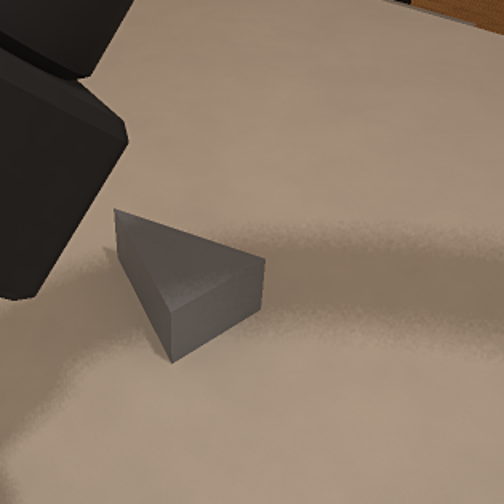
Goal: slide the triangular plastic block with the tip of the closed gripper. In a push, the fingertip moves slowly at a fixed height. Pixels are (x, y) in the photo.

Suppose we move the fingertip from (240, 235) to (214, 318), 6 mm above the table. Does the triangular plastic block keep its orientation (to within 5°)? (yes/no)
no
